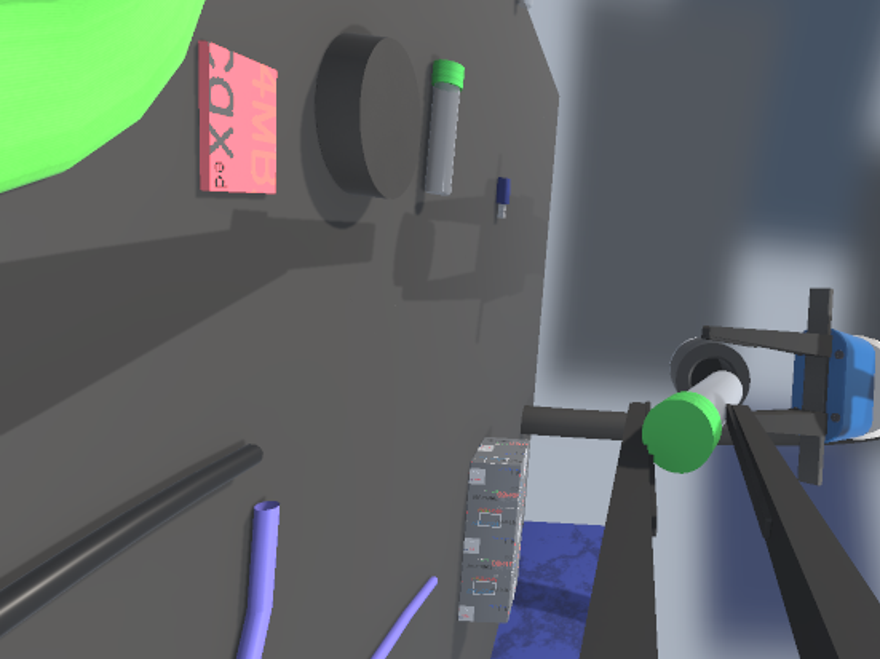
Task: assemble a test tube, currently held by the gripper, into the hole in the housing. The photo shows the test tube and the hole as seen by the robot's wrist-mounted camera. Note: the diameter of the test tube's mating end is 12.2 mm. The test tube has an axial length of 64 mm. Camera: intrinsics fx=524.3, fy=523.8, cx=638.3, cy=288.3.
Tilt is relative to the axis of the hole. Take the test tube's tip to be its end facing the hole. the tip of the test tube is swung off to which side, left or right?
right

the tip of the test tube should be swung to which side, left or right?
left

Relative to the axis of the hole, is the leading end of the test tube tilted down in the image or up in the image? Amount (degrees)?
1° down

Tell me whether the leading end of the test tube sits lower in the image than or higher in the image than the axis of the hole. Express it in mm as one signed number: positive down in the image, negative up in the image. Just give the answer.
-0.5

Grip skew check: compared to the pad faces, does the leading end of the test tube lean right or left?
right
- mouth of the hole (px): [713, 380]
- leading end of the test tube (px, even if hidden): [723, 389]
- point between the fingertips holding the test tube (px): [687, 409]
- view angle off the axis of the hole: 12°
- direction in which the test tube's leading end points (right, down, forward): [0.30, 0.04, 0.95]

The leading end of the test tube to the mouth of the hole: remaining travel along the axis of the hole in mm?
Can't tell exactly from nearly end-on: probably 17 to 37 mm. A look from the side would help.
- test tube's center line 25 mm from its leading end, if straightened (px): [739, 405]
